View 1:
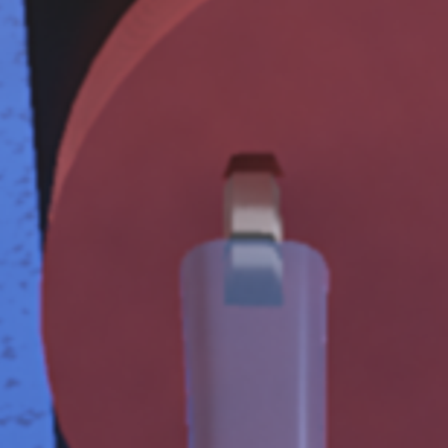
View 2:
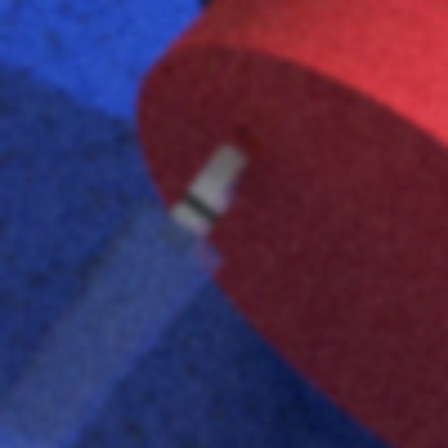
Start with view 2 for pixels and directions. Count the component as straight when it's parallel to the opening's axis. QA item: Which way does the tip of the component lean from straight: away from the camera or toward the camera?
The tip leans 16° toward the camera.
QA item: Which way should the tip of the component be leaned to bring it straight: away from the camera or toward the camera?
The tip should be leaned 16° away from the camera.
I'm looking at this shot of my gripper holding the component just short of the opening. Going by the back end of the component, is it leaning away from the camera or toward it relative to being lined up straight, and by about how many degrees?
Away from the camera, 16°
